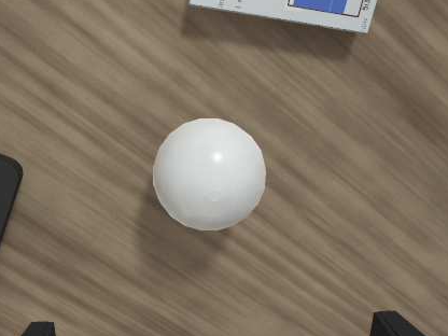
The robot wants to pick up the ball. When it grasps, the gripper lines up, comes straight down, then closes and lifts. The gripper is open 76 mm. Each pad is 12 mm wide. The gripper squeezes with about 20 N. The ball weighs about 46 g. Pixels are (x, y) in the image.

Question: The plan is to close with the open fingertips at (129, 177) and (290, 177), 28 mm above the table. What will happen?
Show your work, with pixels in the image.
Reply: Way in: clear.
The fingers overlap it by 25 mm from their tips.
Width at the pads: 51 mm
Once gripped, the pads press on it about 10° from head-on.
Weight: about 46 g
Center of mass: (208, 174), 1 mm horizontally from the middle of where it's gripped
The pads can hold that.
Answer: It's held firmly, and lifts cleanly.
